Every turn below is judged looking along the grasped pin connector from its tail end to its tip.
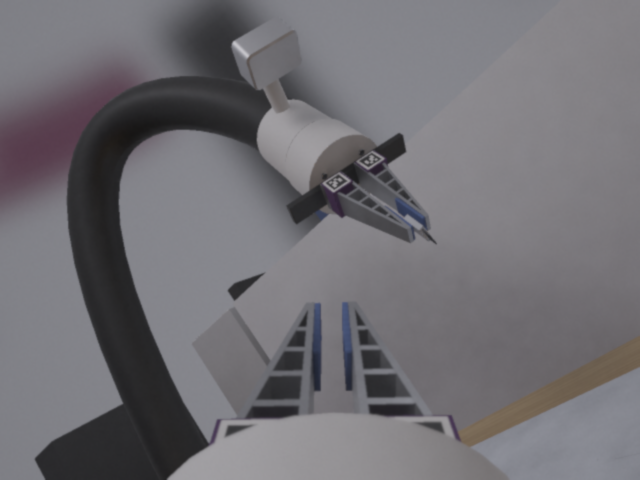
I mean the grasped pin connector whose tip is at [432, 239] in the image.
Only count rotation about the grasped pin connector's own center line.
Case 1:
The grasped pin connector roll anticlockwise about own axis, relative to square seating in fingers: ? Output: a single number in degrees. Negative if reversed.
-19
